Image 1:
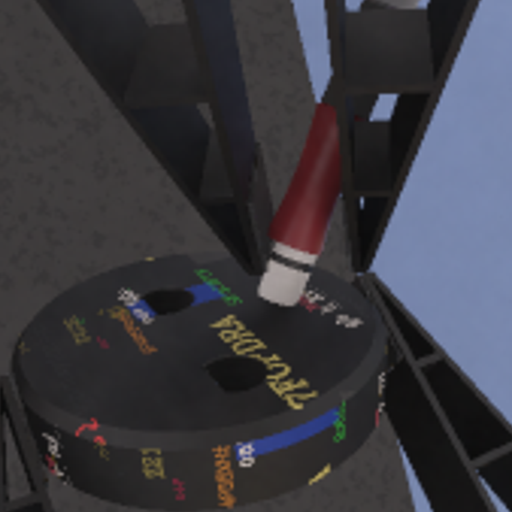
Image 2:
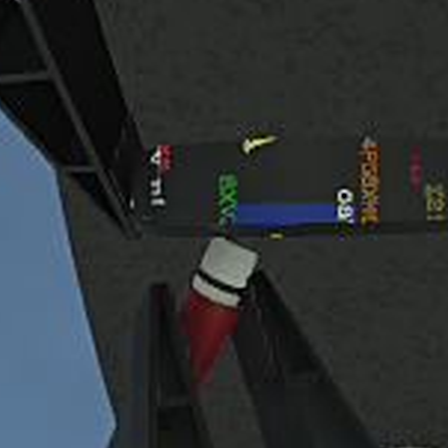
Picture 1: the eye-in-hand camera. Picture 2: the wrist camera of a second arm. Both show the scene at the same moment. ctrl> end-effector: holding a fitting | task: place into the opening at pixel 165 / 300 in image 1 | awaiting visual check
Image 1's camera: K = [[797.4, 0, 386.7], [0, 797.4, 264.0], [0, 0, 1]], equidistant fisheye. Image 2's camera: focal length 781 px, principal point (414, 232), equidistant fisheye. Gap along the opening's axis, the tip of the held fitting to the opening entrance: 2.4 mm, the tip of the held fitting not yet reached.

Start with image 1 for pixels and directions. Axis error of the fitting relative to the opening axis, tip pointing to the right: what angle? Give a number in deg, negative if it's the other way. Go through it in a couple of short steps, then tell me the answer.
Tip at (272, 296)
50 mm back along its center line: (360, 75)
If it were straight, that would be at (263, 61)
The difference has a component of 103.8 px to the right
At about 4.98 px/mm, that's 103.8 / 4.98 = 20.8 mm
Its tail end leans asin(20.8 / 50) = 25° that way, so its tip points to the left
Answer: -25
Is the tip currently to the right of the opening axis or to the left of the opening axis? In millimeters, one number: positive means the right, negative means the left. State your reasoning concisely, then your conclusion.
Tip at (272, 296), opening at (165, 300)
Gap along the axis ≈ 2.4 mm
Pushed straight in, it lands at (273, 306)
Its miss has a component of 106.9 px to the right
Scale that way ≈ 4.59 px/mm
Offset = 106.9 / 4.59 = 23.3 mm
Answer: +23.3
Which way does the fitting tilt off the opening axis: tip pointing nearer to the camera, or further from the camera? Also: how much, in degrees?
nearer, 13 deg
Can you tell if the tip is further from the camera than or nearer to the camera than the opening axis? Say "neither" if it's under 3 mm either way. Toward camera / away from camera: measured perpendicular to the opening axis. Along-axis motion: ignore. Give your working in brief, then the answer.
Image 1: tip at (272, 296), opening at (165, 300)
Image 2: tip at (239, 242), opening at (333, 227)
Let g be the gap along the axis, d the offset away from image 1's camera, and s the offset to the right in image 1
s ≈ 23.3 mm
In image 1 it looks -1.9 mm out along the axis: 0.89 g + 0.45 d - 0.03 s = -1.9
In image 2 it looks 2.8 mm out along the axis: 1.0 g - 0.03 d + 0.01 s = 2.8
Solving: g = 2.3 mm, d = -7.3 mm
Answer: nearer
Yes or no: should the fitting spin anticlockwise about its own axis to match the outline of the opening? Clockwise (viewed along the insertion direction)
yes
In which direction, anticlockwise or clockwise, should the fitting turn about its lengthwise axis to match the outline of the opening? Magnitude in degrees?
anticlockwise, 37 deg
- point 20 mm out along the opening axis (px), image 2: (335, 314)
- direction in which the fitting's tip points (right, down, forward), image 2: [0.45, -0.89, -0.05]
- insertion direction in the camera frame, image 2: [-0.02, -1.00, -0.03]
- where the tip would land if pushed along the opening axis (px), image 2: (239, 231)
